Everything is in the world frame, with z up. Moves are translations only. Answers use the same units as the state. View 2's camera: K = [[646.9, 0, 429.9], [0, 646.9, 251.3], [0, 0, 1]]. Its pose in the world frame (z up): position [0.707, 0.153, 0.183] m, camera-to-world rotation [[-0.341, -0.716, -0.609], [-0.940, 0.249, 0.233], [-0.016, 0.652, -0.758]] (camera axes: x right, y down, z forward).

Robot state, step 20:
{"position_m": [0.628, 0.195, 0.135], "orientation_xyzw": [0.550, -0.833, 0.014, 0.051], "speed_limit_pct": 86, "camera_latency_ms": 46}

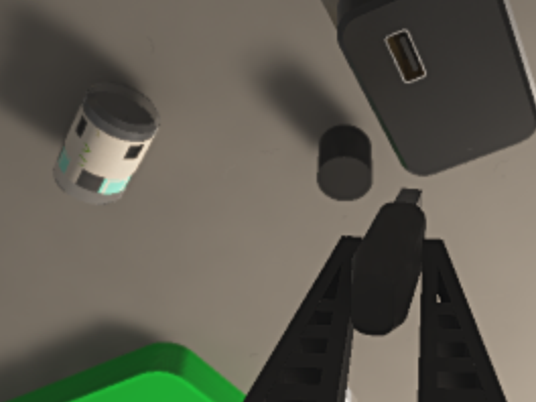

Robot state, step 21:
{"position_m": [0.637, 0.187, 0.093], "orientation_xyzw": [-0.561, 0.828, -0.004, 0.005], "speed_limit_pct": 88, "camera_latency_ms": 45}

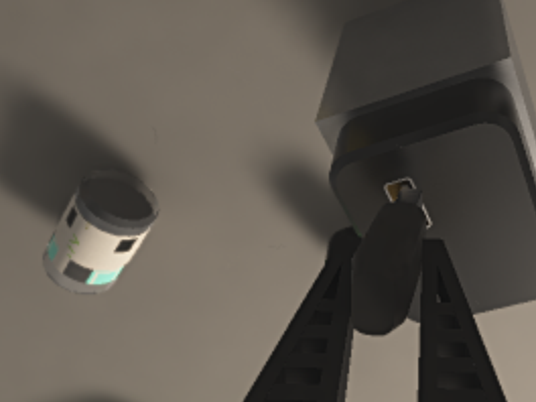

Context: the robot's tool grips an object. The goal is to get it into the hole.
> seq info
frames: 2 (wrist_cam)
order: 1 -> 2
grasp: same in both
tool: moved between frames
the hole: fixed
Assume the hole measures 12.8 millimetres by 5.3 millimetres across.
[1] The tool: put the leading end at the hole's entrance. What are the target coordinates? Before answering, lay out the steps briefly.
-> Now at [0.637, 0.187, 0.093]
Move by [0.000, 0.001, -0.004]
x: 0.637 + 0.000 = 0.637
y: 0.187 + 0.001 = 0.188
z: 0.093 - 0.004 = 0.089
Answer: [0.637, 0.188, 0.089]

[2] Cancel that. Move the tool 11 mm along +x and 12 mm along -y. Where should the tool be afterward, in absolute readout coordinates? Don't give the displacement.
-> [0.648, 0.175, 0.093]

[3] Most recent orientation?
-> [-0.561, 0.828, -0.004, 0.005]
